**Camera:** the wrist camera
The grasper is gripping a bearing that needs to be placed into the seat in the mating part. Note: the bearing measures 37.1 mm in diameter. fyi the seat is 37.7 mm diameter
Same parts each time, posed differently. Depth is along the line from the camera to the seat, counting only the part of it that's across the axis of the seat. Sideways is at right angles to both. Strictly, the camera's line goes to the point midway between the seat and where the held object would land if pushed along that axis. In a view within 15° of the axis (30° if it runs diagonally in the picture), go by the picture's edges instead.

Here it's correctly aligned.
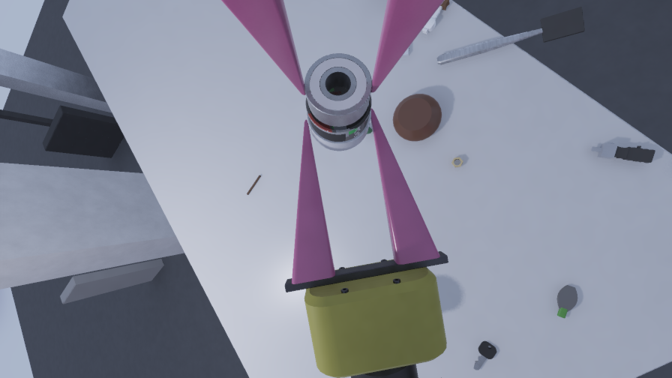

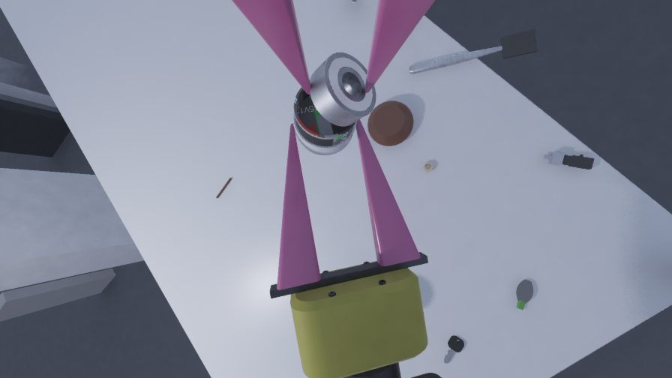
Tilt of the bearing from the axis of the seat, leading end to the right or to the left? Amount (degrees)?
left, 30 deg
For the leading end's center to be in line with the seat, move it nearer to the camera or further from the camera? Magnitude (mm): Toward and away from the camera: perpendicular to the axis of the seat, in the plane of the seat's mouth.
nearer, 2.6 mm
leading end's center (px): (336, 96)
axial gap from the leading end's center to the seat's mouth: 9.7 mm

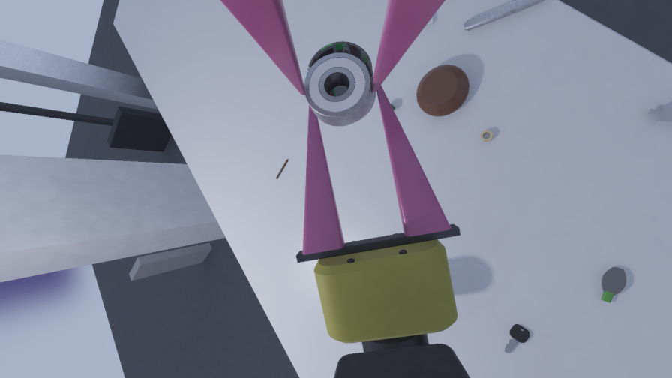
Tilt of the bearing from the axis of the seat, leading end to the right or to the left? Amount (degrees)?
0 deg
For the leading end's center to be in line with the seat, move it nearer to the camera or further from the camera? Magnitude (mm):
further, 16.6 mm
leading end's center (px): (340, 96)
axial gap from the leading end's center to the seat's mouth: 1.9 mm

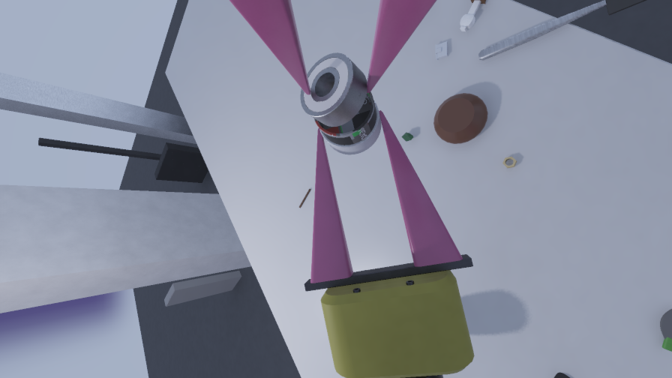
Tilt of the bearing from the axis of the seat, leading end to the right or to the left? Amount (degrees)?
right, 19 deg
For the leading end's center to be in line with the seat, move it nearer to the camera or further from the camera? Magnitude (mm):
further, 3.4 mm
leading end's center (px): (340, 96)
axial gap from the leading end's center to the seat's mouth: 15.5 mm
